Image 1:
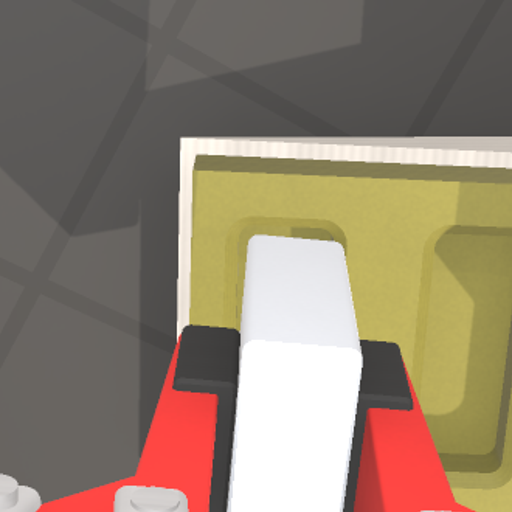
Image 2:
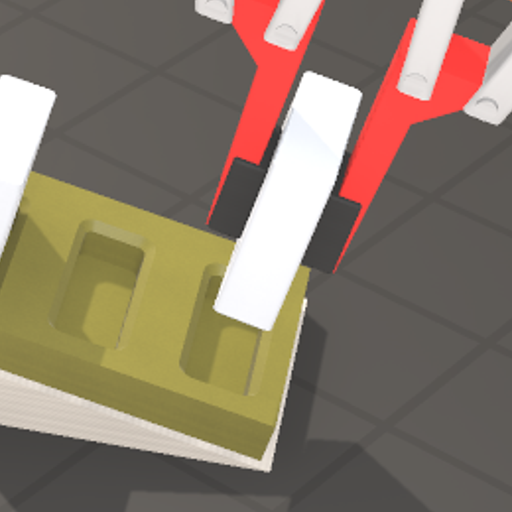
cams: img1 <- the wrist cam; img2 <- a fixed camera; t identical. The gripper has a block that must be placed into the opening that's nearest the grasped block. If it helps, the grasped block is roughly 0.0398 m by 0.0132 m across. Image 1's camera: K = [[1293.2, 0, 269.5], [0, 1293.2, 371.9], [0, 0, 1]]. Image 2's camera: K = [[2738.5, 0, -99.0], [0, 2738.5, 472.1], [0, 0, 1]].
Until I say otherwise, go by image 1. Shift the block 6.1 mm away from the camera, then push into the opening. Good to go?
No. Twist the block 2.8° counterclockwise, as seen from its rear end. Then make that move, and push it straight in.
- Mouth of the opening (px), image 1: (280, 354)
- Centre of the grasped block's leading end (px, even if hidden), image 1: (282, 370)
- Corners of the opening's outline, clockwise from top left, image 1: (238, 228), (335, 232), (319, 471), (230, 468)
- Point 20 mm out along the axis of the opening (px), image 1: (281, 406)
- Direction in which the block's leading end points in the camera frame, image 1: [0.00, -0.39, 0.92]
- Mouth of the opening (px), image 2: (231, 327)
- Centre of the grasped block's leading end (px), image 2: (257, 272)
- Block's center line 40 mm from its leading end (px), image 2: (319, 126)
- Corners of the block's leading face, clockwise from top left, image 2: (247, 215), (299, 235), (268, 331), (213, 311)
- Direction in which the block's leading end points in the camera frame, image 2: [-0.24, 0.72, 0.65]
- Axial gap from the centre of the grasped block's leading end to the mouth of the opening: 20.7 mm
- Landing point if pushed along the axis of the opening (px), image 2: (227, 343)
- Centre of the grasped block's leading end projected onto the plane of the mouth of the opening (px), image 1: (281, 319)

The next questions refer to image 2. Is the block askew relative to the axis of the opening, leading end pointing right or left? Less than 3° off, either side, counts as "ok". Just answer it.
ok
